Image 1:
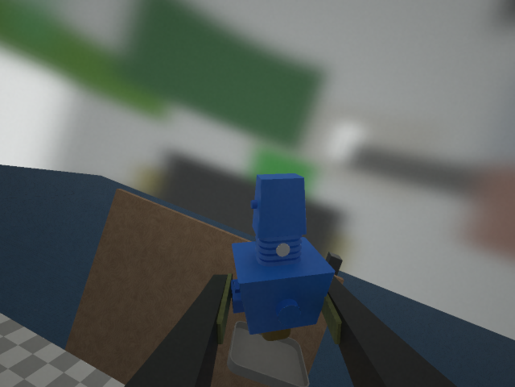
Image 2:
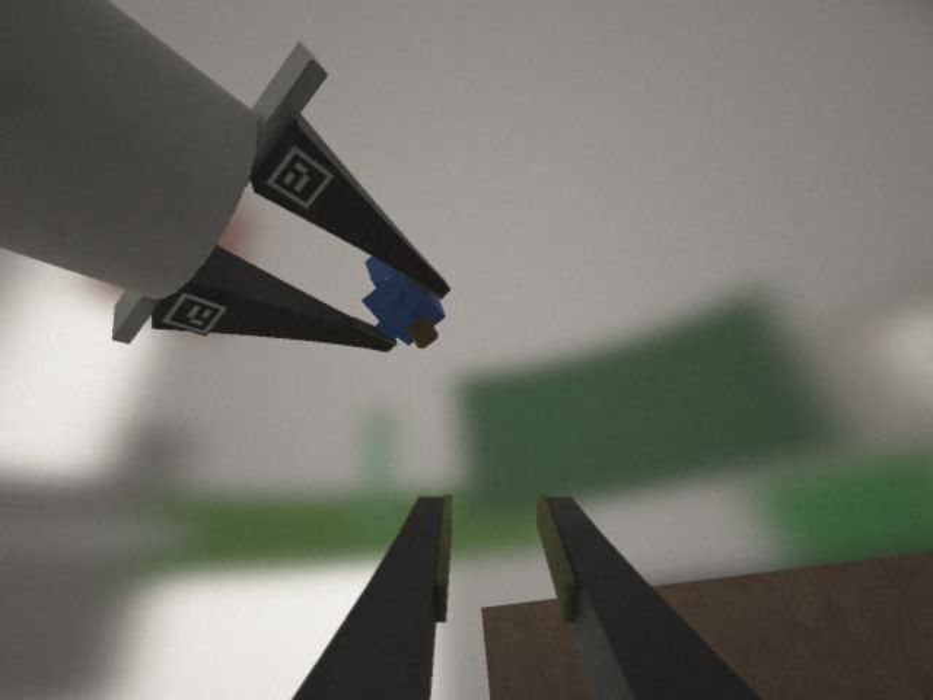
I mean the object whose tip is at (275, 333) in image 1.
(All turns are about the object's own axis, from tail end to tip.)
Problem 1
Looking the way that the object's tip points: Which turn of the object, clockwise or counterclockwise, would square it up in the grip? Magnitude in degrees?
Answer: 10.8° clockwise
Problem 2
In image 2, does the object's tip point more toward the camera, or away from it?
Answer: toward
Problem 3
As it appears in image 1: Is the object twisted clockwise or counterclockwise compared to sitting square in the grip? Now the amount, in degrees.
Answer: 10.8° counterclockwise
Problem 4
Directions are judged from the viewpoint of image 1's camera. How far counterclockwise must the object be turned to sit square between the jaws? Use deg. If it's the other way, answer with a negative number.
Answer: -10.8
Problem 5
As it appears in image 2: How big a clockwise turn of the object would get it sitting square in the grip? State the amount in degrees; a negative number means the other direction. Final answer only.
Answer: -10.8
